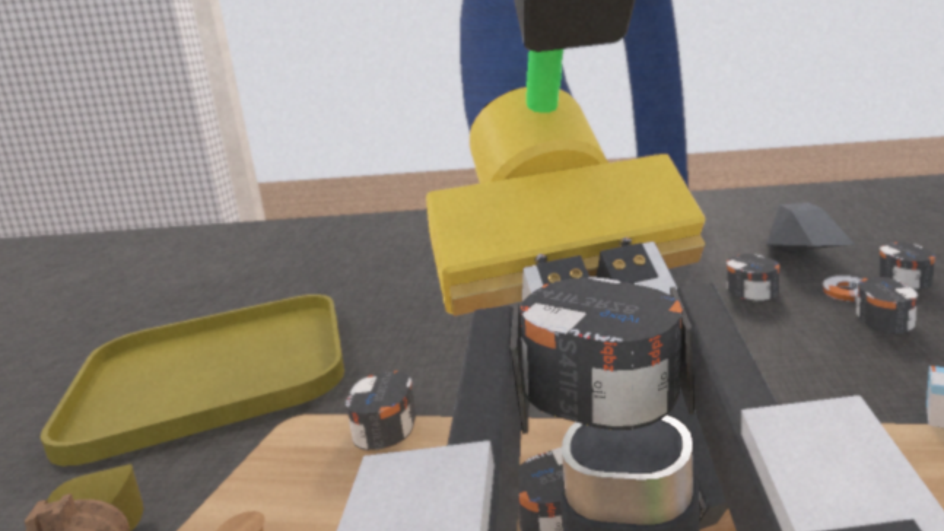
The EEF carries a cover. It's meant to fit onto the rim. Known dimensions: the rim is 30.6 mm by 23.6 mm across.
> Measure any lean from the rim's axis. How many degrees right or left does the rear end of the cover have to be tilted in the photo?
3° left.
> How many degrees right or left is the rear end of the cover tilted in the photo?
3° right.
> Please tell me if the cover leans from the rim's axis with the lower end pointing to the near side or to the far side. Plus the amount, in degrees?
Near side, 1°
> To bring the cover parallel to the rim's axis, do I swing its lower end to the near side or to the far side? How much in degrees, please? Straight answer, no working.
Far side, 1°
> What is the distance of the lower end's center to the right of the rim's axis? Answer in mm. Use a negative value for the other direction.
-5.0
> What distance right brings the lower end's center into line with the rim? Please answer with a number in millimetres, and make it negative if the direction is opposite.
5.0
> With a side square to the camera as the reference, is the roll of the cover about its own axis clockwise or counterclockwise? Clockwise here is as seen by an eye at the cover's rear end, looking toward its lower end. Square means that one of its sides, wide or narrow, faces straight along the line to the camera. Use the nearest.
Clockwise
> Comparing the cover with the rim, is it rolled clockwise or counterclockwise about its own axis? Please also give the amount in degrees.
Clockwise, 15°
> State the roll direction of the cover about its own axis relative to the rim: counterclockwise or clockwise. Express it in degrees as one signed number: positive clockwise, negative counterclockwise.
15
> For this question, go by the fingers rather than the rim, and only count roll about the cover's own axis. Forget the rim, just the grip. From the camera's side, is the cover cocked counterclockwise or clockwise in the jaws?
clockwise
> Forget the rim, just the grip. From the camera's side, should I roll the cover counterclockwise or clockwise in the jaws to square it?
counterclockwise
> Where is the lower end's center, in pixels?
(601, 387)
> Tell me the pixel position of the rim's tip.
(626, 442)
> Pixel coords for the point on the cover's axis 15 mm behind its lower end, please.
(600, 329)
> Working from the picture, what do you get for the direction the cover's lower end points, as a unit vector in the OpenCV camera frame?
[0.01, 0.97, 0.25]
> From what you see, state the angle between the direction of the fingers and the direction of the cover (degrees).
95°
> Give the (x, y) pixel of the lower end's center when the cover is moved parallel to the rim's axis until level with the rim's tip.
(605, 441)
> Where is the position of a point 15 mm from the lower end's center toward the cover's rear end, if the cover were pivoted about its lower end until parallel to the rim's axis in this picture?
(597, 329)
